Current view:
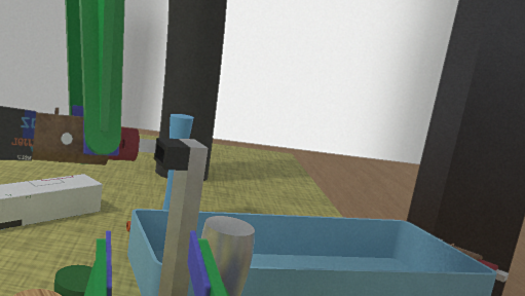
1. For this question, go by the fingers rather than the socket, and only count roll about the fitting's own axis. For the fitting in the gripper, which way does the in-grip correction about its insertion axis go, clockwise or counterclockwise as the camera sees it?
counterclockwise
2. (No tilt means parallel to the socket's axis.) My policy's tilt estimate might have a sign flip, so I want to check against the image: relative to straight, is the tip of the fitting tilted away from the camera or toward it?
The tip is tilted away from the camera.
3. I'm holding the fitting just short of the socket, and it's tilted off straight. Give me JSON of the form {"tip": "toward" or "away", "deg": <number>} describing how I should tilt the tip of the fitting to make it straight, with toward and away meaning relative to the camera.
{"tip": "toward", "deg": 2.0}
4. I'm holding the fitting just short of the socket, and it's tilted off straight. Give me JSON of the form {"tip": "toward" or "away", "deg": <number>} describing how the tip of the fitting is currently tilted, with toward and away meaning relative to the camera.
{"tip": "away", "deg": 2.0}
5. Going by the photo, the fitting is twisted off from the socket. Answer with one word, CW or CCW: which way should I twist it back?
CW
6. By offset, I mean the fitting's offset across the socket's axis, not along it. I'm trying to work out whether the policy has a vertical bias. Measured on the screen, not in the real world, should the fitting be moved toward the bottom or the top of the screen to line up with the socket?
Bottom
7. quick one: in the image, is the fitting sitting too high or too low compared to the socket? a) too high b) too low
a
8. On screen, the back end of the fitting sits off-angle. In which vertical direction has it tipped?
Up
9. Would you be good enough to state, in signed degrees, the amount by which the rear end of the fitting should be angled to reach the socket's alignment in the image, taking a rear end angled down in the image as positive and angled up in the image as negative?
+2.7°
